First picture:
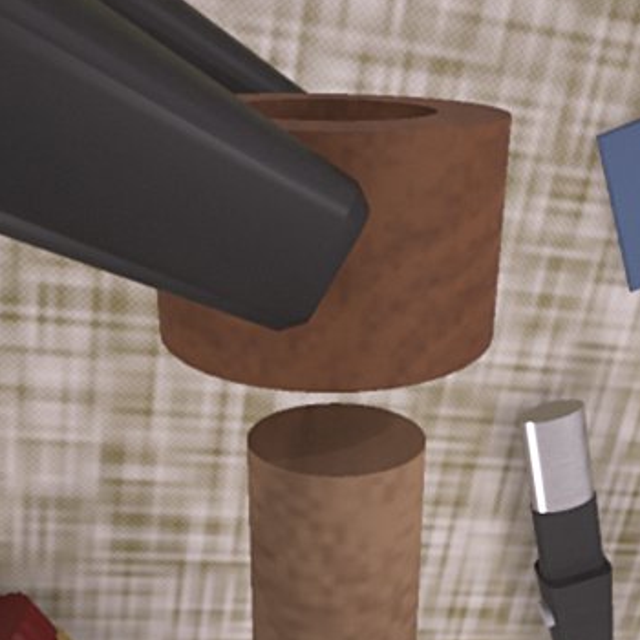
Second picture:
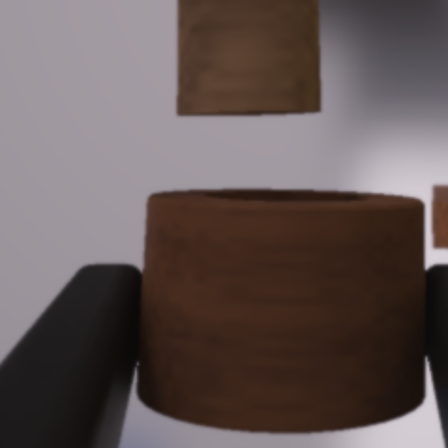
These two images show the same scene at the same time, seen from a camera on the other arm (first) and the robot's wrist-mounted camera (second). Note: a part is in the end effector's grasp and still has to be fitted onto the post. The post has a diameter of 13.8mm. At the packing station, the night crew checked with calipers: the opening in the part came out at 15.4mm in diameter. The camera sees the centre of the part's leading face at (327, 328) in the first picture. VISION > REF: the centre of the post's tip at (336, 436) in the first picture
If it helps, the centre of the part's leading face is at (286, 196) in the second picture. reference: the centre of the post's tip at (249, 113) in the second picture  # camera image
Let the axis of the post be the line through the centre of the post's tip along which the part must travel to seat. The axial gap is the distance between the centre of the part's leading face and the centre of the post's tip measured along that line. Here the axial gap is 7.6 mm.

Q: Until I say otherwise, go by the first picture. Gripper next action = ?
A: Swing the part's tail end 3° further from the camera, pivoting on its leading end. Move the part 0.8 mm to the right and 3.4 mm nearer to the camera. Then guide it straight on.
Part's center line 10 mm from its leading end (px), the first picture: (328, 199)
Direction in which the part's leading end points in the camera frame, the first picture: [-0.02, 0.93, 0.38]
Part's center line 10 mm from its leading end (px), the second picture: (283, 310)
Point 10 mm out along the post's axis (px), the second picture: (250, 222)
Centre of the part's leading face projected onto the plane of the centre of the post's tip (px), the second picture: (285, 112)
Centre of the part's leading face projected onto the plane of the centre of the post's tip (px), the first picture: (326, 418)
